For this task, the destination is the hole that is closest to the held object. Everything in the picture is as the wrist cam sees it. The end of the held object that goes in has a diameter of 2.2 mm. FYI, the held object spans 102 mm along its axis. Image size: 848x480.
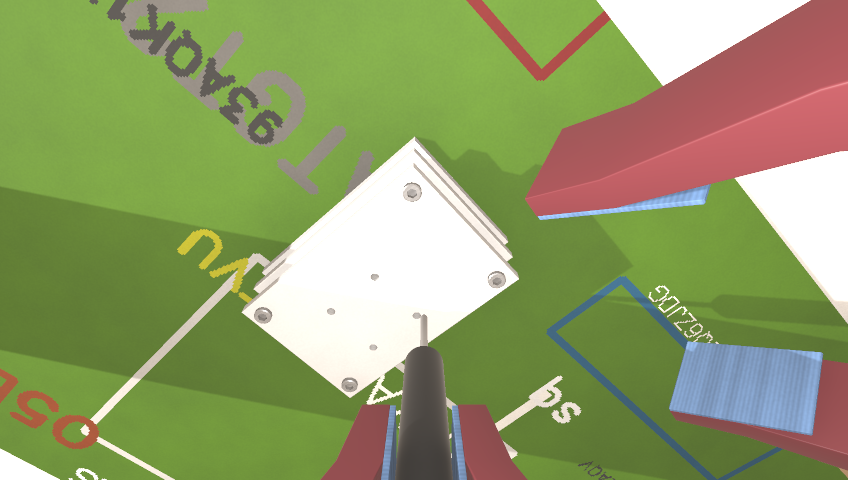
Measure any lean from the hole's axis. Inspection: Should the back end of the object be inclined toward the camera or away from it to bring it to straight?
The back end should be inclined 17° away from the camera.
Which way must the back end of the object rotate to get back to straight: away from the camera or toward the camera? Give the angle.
Away from the camera, 17°
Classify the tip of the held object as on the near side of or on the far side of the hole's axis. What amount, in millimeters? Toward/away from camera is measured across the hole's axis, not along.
Near side, 3.2 mm
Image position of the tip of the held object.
(423, 314)
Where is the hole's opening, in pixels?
(416, 315)
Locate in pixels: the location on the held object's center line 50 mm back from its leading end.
(423, 379)
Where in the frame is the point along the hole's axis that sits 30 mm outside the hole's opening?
(415, 374)
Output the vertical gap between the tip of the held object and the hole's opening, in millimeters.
3.7 mm
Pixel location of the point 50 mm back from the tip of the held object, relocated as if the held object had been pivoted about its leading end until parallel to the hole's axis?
(424, 428)
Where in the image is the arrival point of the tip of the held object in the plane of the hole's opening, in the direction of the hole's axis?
(423, 308)
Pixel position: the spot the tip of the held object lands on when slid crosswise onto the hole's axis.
(416, 322)
